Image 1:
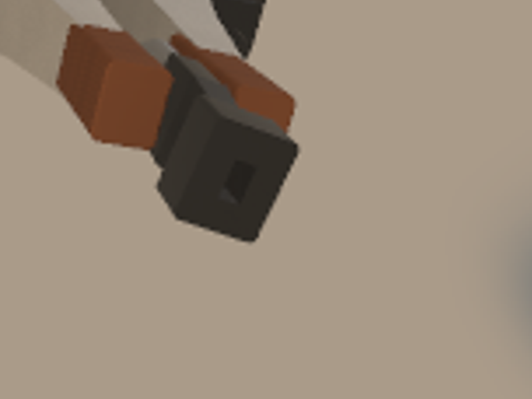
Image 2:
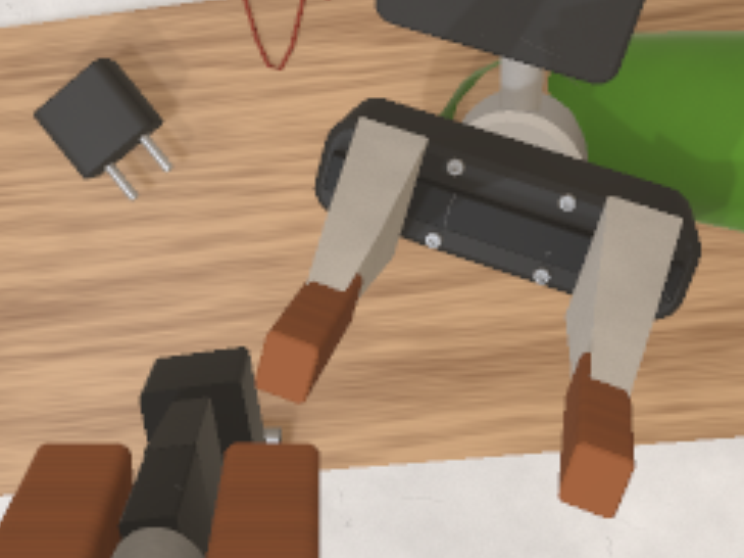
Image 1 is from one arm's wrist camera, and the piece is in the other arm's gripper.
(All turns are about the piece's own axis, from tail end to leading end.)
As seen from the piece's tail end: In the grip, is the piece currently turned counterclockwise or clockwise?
Counterclockwise
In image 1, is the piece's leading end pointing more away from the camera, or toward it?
Toward
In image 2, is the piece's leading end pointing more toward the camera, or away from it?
Away
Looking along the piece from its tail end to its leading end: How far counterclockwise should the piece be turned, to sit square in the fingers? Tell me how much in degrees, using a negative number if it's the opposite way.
-9
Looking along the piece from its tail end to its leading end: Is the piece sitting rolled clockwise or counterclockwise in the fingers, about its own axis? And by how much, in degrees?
Counterclockwise, 9°
